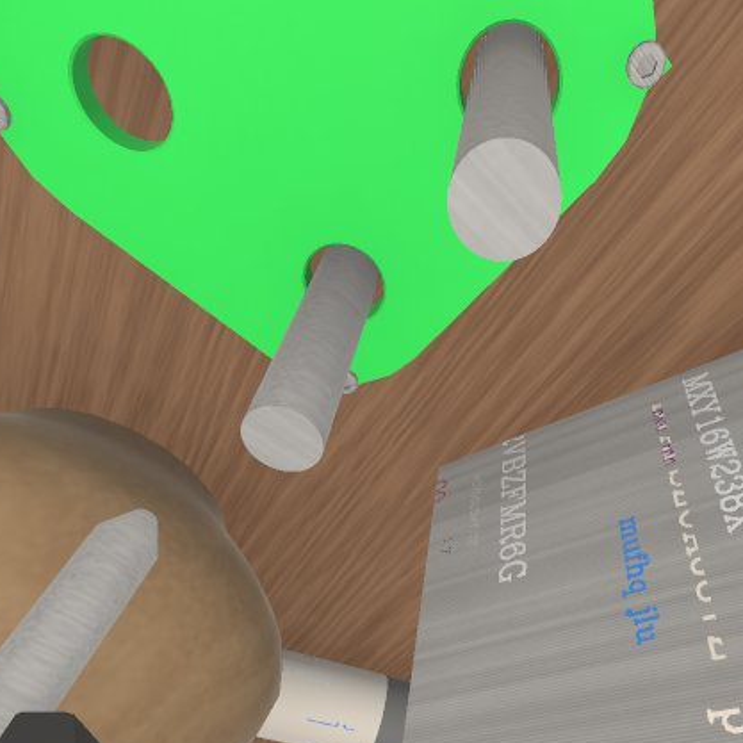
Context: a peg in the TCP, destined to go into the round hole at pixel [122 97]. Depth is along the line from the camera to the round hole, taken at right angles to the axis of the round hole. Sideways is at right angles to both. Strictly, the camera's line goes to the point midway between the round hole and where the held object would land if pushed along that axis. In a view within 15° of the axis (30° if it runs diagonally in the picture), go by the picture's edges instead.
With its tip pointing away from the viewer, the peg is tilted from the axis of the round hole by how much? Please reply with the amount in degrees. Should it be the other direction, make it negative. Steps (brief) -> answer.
Tip at [146, 516]
30 mm back along its center line: [11, 701]
If it were straight, that would be at [42, 700]
The difference has a component of 18.3 px away from the viewer
At about 4.14 px/mm, that's 18.3 / 4.14 = 4.4 mm
Its rear end leans asin(4.4 / 30) = 8° that way, so its tip points toward the viewer
Answer: -8

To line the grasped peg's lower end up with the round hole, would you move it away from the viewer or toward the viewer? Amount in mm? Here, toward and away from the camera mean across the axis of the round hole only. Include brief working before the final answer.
Tip at [146, 516], round hole at [122, 97]
Gap along the axis ≈ 27.3 mm
Pushed straight in, it lands at [208, 406]
Its miss has a component of 174.3 px away from the viewer
Scale that way ≈ 5.48 px/mm
Offset = 174.3 / 5.48 = 31.8 mm
Answer: 31.8 mm toward

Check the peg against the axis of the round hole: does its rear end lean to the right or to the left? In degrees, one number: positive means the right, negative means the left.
-4
